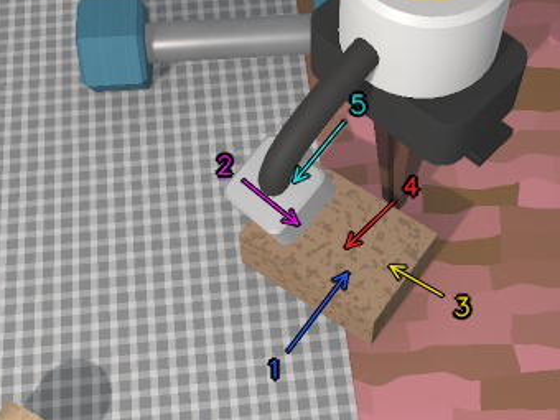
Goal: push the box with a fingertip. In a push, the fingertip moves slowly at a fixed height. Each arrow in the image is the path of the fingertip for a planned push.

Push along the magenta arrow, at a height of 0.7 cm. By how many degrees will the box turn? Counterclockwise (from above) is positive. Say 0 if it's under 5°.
0
